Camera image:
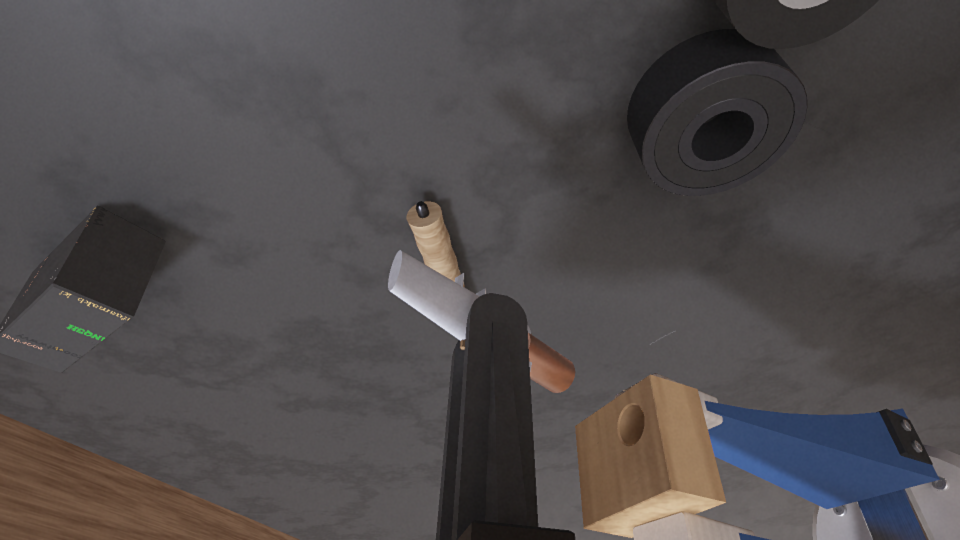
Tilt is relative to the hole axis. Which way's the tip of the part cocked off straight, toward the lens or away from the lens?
Away

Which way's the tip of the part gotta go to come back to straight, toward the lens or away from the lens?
Toward

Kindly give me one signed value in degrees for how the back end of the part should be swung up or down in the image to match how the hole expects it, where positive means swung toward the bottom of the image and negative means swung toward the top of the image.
+12°

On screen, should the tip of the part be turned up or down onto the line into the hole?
up

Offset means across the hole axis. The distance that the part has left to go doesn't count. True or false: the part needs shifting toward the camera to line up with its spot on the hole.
True

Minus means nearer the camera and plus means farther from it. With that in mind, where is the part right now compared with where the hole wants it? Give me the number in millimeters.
+2.7 mm

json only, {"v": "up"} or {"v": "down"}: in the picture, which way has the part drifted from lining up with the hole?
{"v": "up"}
